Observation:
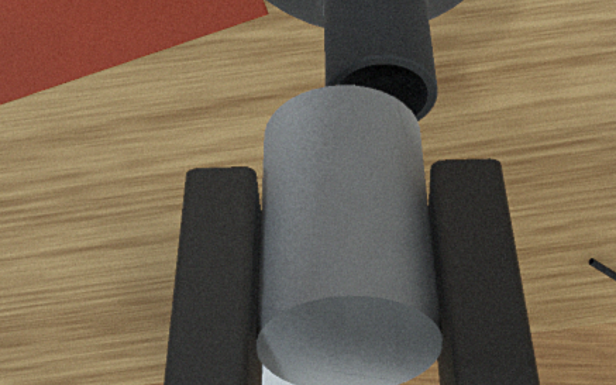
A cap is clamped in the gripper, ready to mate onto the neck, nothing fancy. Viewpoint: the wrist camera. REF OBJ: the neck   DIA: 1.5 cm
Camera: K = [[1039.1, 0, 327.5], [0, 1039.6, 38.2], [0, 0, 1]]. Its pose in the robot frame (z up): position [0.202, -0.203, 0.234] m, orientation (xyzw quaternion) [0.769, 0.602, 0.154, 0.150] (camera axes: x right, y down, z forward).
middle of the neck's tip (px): (381, 96)
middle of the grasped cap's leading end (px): (342, 137)
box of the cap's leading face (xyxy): [264, 83, 420, 186]
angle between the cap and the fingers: 0°
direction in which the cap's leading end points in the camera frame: [-0.02, -0.69, 0.72]
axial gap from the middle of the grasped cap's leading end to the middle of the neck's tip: 4 mm
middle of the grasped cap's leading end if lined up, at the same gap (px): (383, 120)
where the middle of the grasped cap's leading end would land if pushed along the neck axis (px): (341, 114)
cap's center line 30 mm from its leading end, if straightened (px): (349, 341)
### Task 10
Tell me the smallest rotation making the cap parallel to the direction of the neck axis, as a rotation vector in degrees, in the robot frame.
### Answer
[0, 0, 0]
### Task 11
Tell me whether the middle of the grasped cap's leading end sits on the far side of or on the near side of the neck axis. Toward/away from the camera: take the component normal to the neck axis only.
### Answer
far side
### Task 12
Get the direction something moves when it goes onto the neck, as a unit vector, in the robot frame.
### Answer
[-0.31, 0.11, -0.95]
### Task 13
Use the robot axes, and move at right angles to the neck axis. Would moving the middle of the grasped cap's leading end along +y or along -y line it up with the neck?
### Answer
+y
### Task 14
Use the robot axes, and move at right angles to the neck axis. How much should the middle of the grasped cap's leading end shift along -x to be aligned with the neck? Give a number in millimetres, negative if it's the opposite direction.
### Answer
2
